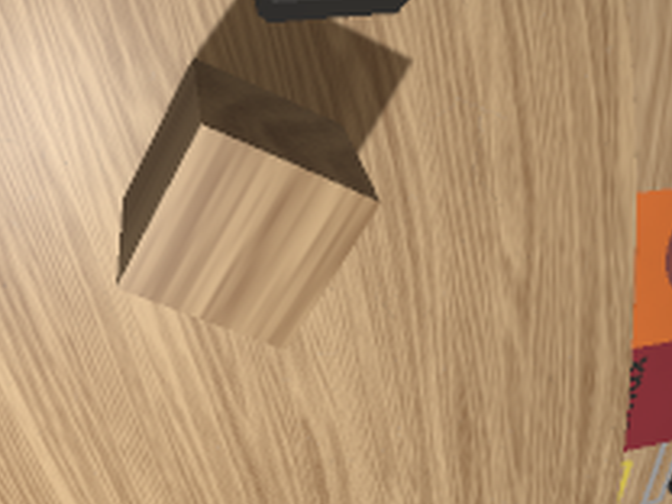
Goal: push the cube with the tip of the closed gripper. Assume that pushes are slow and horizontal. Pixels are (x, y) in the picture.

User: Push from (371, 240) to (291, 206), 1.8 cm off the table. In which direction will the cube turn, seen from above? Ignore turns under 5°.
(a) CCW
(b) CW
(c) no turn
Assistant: c

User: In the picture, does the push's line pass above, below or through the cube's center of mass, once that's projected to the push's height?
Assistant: Through it

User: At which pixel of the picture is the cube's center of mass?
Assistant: (238, 200)

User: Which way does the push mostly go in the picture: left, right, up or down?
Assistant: left
